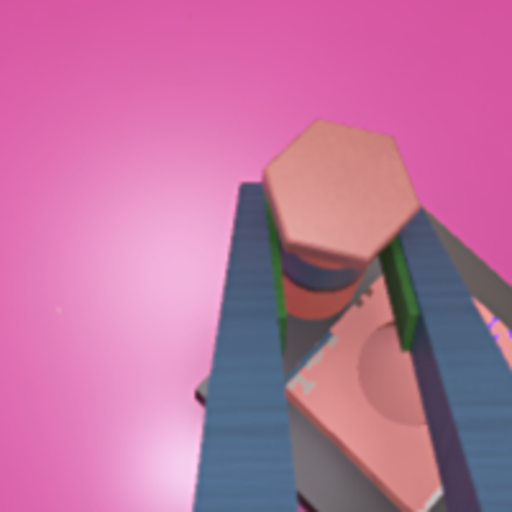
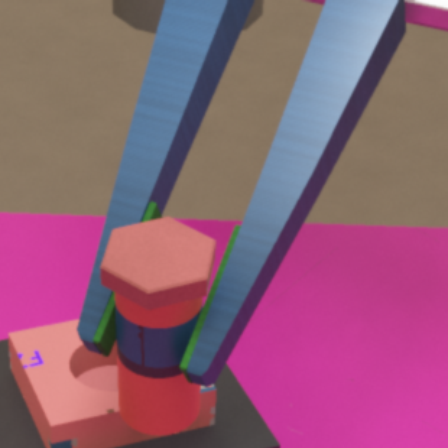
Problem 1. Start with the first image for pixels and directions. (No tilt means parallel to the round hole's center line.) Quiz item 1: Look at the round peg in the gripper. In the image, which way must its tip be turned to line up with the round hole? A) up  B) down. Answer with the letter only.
A
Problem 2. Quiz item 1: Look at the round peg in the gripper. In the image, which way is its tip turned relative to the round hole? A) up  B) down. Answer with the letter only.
B
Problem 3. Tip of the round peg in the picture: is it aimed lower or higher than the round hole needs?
lower
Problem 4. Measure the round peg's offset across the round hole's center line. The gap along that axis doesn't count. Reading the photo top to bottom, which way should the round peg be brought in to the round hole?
Toward the bottom
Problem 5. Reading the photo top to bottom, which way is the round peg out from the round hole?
Toward the top
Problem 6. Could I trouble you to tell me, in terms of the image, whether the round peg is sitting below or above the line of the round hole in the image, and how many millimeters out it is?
Above, 19.9 mm
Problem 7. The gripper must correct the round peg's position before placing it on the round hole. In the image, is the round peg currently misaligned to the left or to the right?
To the left
